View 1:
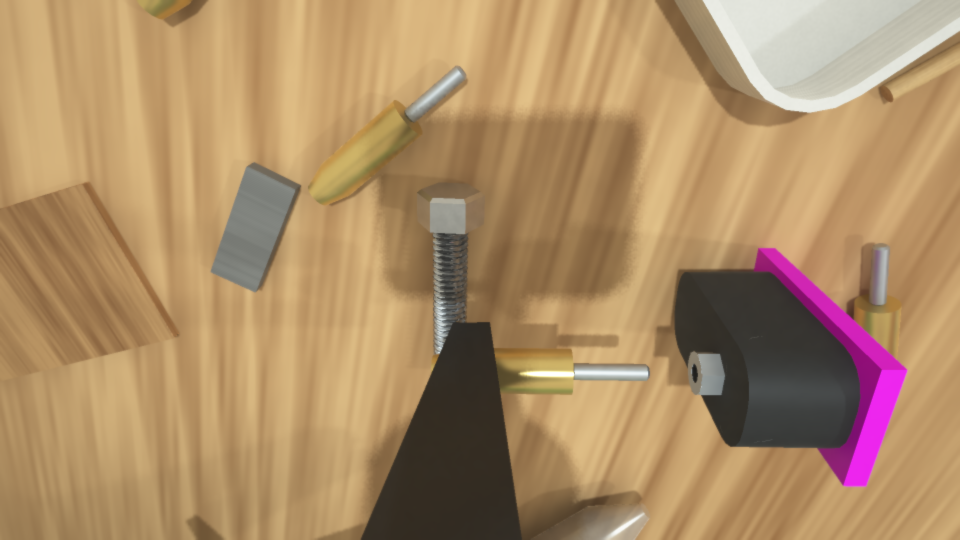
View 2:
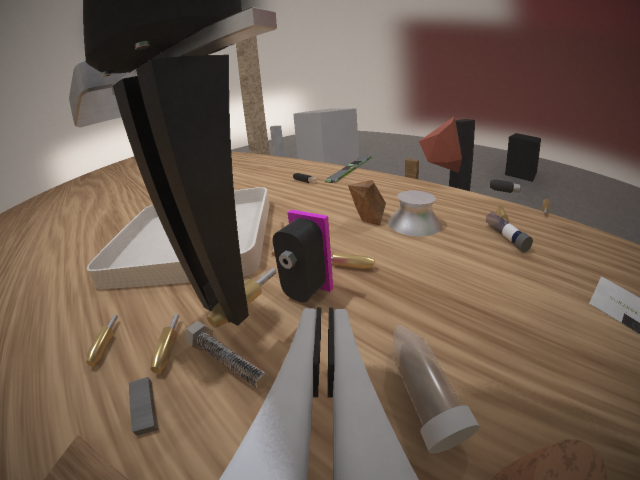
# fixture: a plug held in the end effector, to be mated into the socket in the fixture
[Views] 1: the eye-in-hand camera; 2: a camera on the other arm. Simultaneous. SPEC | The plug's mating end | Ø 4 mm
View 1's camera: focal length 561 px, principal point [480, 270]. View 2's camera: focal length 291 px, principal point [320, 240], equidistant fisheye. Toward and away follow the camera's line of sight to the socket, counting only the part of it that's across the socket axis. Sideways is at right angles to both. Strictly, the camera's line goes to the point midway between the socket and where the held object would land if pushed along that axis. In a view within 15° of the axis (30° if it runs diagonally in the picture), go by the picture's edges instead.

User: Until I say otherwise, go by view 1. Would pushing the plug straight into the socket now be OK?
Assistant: Yes. It's lined up and straight, so push it straight in.
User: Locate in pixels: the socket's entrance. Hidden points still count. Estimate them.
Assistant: [694, 373]
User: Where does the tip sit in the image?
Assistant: [648, 372]
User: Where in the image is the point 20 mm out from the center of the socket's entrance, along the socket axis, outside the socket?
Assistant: [608, 372]
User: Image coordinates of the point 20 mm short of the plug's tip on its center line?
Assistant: [562, 371]
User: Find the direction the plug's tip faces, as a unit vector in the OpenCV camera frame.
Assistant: [1.00, 0.00, -0.06]
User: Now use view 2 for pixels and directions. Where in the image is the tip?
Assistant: [274, 270]
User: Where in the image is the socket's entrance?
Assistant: [285, 261]
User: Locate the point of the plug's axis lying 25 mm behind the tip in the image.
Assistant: [246, 293]
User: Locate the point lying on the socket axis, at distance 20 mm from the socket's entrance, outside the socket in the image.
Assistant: [264, 278]
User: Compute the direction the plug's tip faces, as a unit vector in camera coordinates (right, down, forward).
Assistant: [0.52, -0.45, 0.72]
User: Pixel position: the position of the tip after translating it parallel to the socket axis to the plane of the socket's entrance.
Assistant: [285, 261]
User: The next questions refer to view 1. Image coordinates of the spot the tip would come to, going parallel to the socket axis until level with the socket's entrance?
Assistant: [694, 372]
